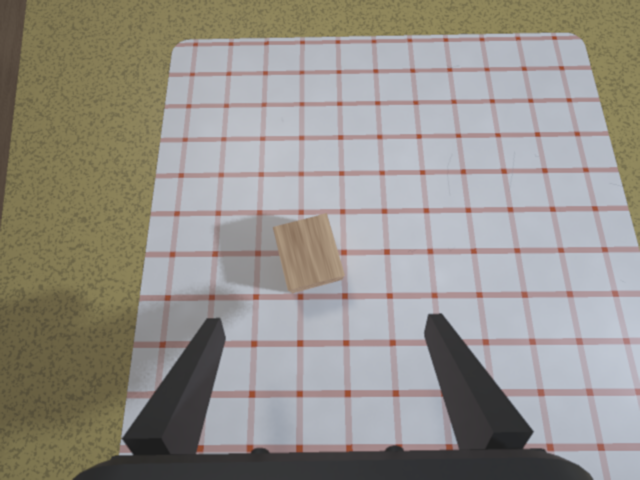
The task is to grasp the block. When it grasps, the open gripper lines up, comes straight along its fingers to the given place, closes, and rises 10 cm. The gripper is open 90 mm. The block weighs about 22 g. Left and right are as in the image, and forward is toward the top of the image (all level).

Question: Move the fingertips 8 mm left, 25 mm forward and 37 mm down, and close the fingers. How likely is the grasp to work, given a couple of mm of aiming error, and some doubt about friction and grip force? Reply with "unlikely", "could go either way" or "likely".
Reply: could go either way
